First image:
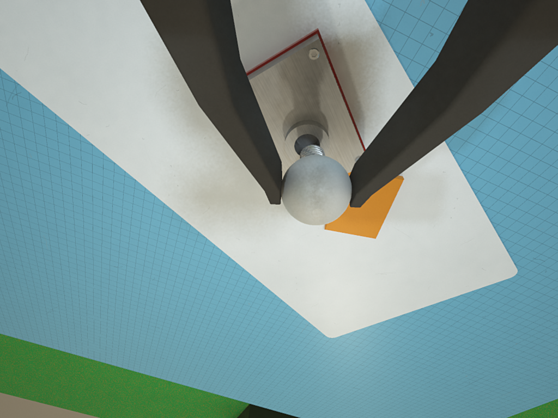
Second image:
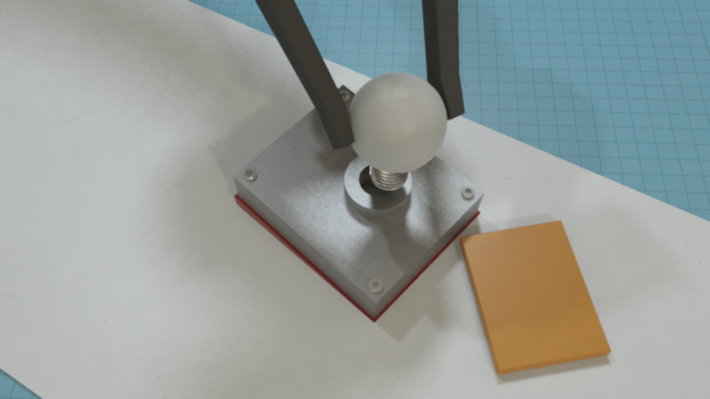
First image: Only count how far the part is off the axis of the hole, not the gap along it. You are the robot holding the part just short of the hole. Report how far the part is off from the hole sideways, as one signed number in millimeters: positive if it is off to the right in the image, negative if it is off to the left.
+3.2 mm

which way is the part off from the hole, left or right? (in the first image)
right

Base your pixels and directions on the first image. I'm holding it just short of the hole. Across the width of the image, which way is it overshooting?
To the right.

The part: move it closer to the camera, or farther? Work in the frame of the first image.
Closer
